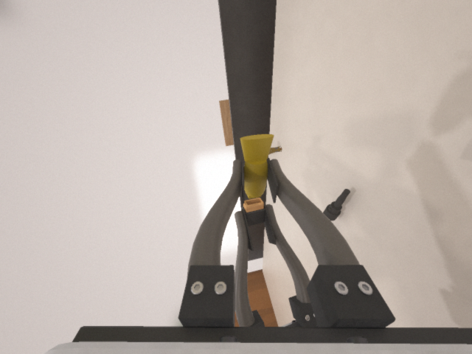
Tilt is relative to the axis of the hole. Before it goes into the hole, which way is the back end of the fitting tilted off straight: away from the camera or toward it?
The back end is tilted 7° toward the camera.

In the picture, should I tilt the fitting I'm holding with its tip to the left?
No
